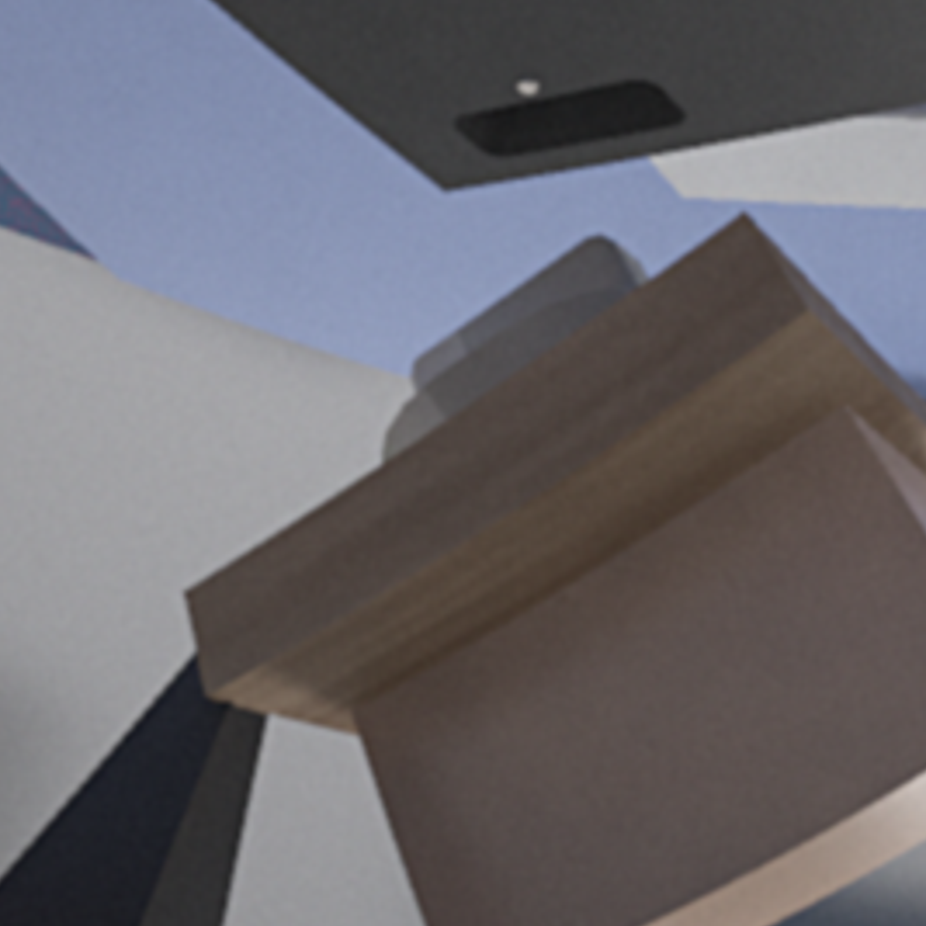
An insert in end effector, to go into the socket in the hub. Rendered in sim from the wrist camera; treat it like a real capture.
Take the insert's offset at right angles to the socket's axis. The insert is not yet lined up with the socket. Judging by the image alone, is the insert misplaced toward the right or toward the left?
Toward the left

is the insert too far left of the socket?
yes

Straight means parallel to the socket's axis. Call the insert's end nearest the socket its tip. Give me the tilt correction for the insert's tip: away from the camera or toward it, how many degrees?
Toward the camera, 20.5°

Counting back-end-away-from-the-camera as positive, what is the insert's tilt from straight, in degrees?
-20.5 degrees

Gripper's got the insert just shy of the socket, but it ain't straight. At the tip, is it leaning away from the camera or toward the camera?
Away

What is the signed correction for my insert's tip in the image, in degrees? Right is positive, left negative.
25.5°

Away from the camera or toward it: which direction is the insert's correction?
Away from the camera.

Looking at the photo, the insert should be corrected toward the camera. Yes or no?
No

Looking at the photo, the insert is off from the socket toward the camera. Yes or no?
Yes

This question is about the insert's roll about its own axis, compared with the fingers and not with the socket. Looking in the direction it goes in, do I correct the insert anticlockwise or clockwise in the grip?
clockwise

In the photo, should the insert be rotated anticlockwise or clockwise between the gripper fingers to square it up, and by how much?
It should be rotated 29.9° clockwise between the fingers.

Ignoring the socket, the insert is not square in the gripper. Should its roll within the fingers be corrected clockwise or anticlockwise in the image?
Clockwise
